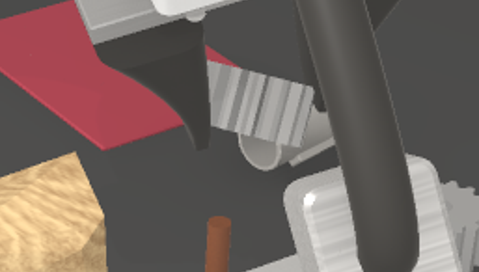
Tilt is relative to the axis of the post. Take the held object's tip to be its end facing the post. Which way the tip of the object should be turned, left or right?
It should be turned to the right.
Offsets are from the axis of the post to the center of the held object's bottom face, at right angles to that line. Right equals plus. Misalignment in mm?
5 mm
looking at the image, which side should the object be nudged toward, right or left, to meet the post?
left
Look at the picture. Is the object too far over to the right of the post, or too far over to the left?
right
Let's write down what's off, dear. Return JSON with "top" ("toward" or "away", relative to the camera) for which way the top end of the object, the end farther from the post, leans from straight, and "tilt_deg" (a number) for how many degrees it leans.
{"top": "away", "tilt_deg": 28}
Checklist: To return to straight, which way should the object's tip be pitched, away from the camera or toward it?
The tip should be pitched 28° away from the camera.
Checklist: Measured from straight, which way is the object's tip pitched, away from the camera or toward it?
The tip is pitched 28° toward the camera.
